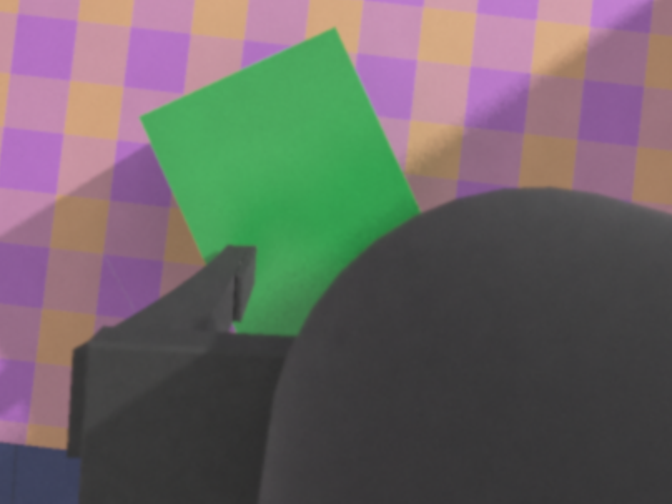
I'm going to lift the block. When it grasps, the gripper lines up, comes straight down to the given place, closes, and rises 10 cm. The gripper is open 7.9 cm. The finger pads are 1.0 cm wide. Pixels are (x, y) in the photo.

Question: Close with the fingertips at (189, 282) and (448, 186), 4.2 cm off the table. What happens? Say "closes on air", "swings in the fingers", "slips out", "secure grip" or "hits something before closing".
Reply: secure grip
